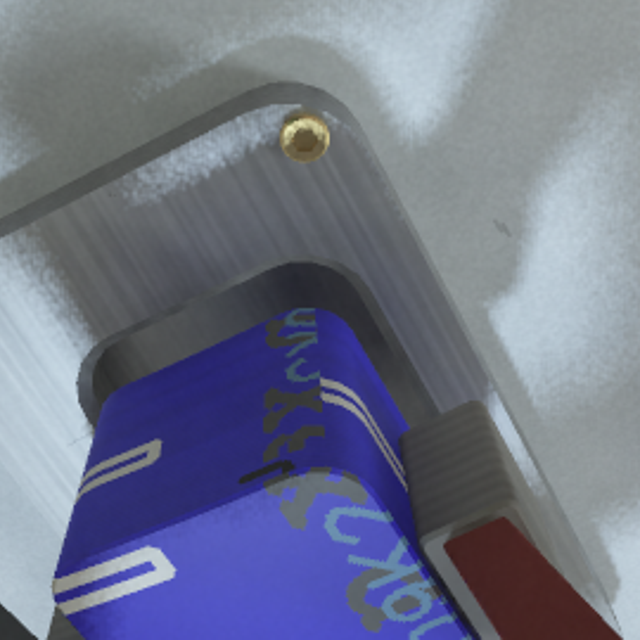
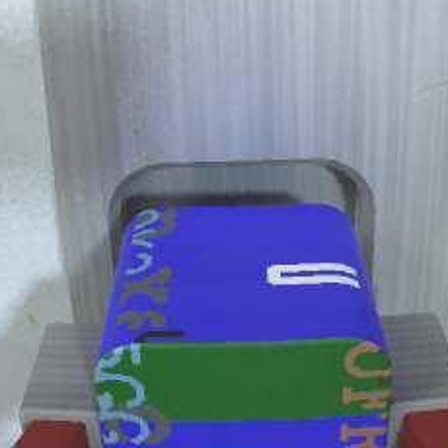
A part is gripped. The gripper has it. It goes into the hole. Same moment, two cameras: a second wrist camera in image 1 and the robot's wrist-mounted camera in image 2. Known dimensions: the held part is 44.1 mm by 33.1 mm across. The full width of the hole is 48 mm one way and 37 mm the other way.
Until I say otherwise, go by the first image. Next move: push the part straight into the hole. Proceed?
Yes. It's lined up and straight, so guide it straight in.
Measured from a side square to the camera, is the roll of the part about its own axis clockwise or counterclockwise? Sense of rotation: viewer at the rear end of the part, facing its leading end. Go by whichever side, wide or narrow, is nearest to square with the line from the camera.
Counterclockwise
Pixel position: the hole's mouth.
[286, 455]
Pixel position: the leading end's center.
[290, 484]
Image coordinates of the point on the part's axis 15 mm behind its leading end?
[292, 561]
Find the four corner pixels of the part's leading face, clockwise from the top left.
[86, 404], [327, 293], [477, 546], [260, 633]
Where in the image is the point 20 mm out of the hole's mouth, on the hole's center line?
[286, 553]
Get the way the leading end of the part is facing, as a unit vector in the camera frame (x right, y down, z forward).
[-0.02, -0.22, 0.97]
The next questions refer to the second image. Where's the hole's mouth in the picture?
[244, 304]
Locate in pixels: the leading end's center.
[241, 329]
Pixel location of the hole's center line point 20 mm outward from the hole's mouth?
[248, 385]
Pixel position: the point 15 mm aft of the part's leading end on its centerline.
[243, 393]
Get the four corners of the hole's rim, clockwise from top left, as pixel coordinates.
[115, 173], [366, 166], [353, 407], [140, 414]
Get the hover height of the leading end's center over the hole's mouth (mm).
7
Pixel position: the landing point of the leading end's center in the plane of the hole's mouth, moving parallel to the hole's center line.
[240, 304]
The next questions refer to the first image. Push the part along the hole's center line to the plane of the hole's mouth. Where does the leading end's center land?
[290, 453]
